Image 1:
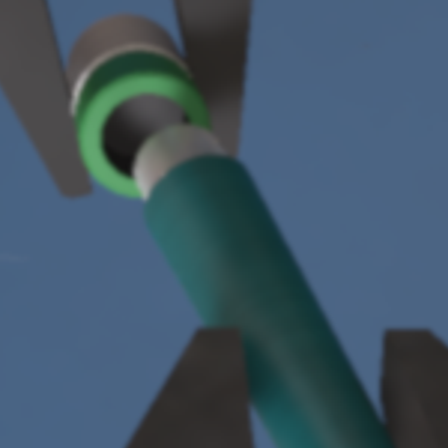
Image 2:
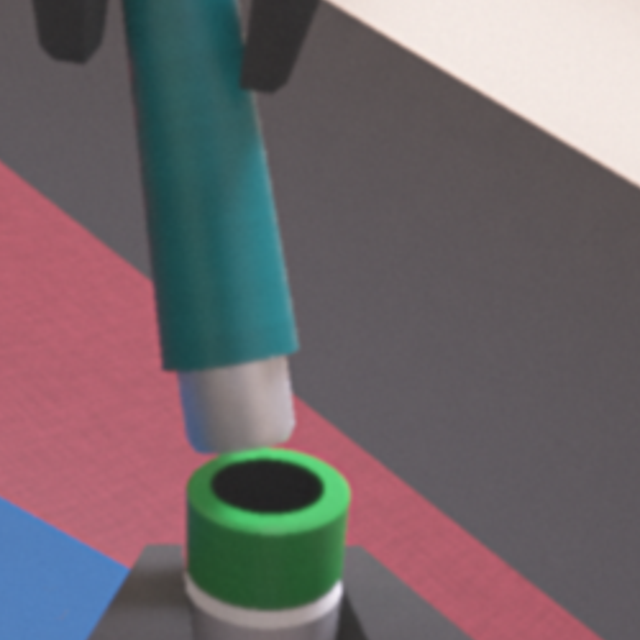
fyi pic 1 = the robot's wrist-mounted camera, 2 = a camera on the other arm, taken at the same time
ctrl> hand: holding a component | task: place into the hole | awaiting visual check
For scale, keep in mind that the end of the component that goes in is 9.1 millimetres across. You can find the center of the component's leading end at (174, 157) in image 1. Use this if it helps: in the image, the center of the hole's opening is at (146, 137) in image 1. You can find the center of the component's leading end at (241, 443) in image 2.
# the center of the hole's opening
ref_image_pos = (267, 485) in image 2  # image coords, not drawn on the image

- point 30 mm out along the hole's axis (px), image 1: (188, 264)
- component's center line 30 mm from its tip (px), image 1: (289, 363)
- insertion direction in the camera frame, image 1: [-0.08, -0.46, 0.89]
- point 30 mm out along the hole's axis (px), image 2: (287, 123)
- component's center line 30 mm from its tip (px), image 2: (188, 72)
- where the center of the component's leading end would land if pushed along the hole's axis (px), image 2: (240, 477)
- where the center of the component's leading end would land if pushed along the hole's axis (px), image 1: (169, 145)

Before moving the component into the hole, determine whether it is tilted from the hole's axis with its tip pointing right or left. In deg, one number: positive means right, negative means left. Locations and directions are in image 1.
-6

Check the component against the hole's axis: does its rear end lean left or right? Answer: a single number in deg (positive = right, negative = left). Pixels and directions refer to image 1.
6

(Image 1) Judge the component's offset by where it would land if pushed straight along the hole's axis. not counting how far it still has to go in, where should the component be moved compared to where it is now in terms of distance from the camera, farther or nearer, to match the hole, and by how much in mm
nearer, 1.7 mm

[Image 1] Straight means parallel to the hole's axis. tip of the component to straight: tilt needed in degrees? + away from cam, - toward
+19°

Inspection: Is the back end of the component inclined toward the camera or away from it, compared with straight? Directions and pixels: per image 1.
The back end is inclined 19° away from the camera.

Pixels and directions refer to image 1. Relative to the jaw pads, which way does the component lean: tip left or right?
left
